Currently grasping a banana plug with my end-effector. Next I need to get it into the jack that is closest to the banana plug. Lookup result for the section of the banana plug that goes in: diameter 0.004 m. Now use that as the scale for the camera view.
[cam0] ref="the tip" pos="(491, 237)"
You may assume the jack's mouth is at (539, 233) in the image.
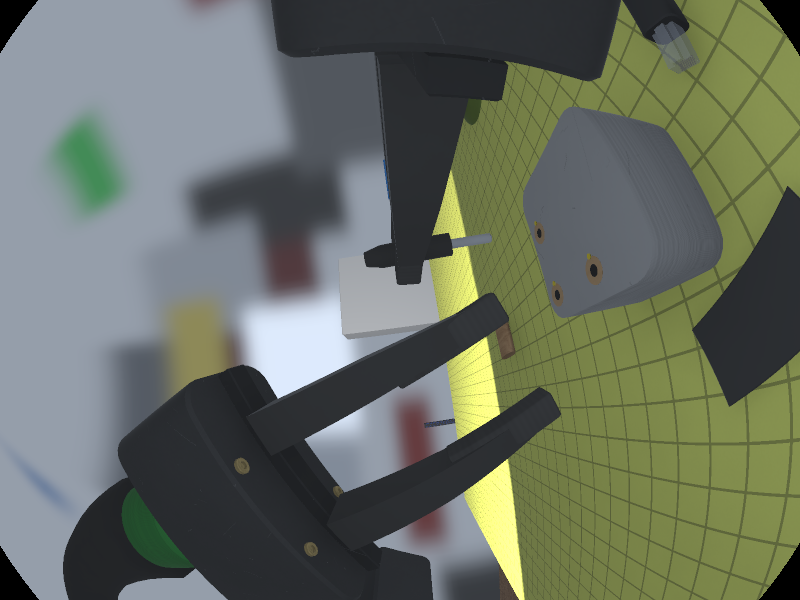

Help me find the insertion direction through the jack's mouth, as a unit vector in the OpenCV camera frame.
[0.99, -0.13, -0.01]
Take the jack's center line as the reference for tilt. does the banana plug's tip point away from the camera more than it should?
no
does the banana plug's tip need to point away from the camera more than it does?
yes
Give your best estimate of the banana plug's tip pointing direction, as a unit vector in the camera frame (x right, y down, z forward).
[0.98, -0.18, -0.05]
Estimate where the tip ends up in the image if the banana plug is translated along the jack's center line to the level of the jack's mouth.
(536, 233)
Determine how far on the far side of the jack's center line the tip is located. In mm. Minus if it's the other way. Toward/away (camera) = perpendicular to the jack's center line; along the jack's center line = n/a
3
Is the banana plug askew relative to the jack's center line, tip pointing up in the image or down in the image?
Up
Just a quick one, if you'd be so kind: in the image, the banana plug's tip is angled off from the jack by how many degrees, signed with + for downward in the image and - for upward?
-3.0°
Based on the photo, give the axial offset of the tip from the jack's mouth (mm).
22 mm
